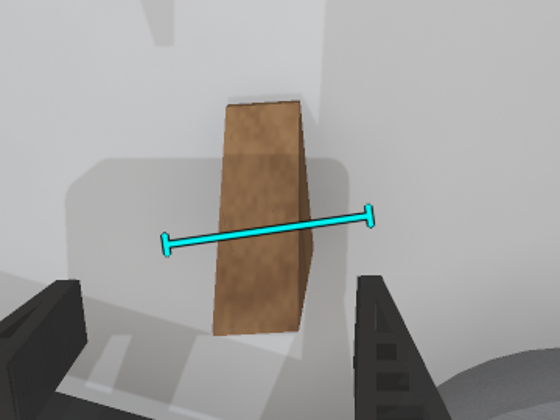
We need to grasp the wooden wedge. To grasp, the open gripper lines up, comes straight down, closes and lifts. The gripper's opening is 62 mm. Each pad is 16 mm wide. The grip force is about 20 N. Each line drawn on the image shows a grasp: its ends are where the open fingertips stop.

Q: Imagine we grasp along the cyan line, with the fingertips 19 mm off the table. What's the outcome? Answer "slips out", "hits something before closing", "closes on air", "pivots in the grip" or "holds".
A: holds
